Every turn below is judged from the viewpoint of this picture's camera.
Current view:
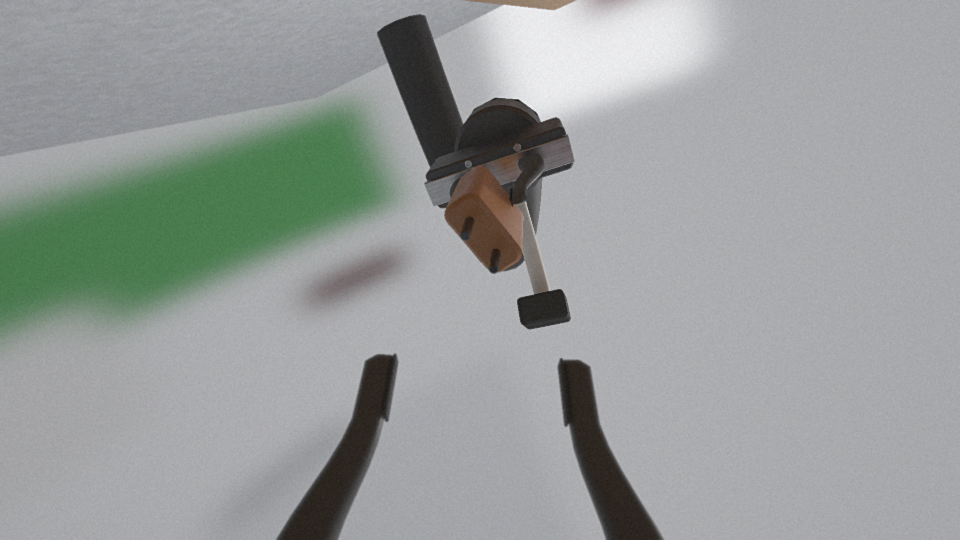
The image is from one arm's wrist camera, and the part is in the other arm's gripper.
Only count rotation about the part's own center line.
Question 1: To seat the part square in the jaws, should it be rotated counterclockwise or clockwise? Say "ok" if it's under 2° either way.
clockwise
